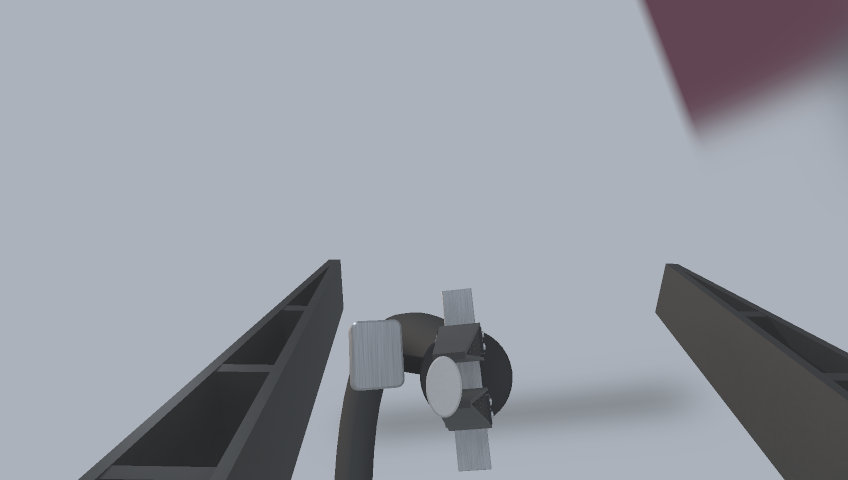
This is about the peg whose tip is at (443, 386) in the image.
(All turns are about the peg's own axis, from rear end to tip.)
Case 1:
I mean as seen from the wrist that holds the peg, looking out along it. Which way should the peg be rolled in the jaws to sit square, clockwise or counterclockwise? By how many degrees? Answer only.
Clockwise, 4.2°
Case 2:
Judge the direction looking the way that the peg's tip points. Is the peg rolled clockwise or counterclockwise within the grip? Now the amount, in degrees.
Counterclockwise, 4.2°
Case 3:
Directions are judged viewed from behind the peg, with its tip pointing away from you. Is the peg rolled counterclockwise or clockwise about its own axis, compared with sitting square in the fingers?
Counterclockwise
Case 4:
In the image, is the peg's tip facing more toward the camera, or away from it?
Toward
